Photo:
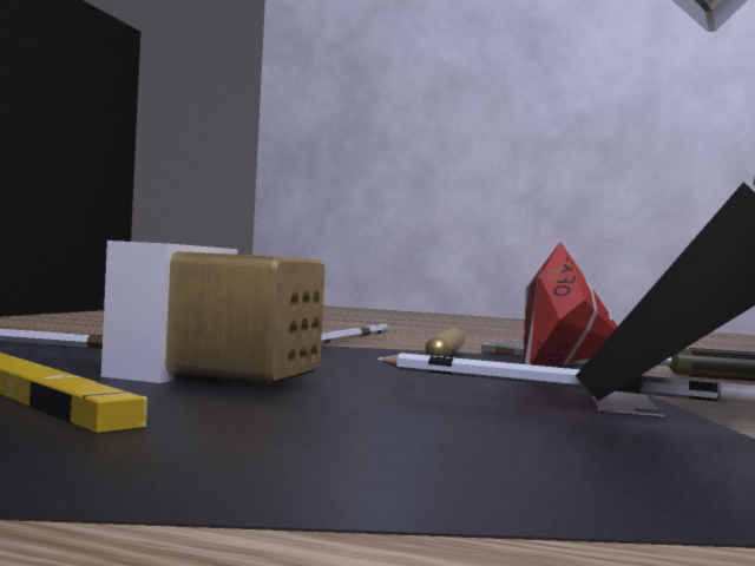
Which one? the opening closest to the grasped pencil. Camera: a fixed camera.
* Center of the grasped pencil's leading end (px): (377, 359)
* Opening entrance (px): (313, 353)
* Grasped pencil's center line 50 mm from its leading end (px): (494, 370)
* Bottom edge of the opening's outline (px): (312, 361)
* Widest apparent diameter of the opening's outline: 18 px
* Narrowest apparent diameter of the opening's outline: 7 px
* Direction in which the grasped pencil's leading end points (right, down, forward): [-0.93, -0.05, 0.37]
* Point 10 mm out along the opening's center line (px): (335, 354)
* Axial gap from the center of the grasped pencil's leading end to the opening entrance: 29.0 mm
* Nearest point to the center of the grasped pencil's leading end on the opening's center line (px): (377, 358)
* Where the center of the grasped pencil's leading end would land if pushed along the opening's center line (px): (314, 353)
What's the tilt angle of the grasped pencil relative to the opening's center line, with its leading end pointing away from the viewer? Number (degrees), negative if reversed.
4
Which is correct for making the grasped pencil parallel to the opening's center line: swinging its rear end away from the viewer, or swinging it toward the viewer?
Away
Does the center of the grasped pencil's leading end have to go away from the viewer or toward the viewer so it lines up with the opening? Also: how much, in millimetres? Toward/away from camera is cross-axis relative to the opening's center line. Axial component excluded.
Toward, 0.8 mm
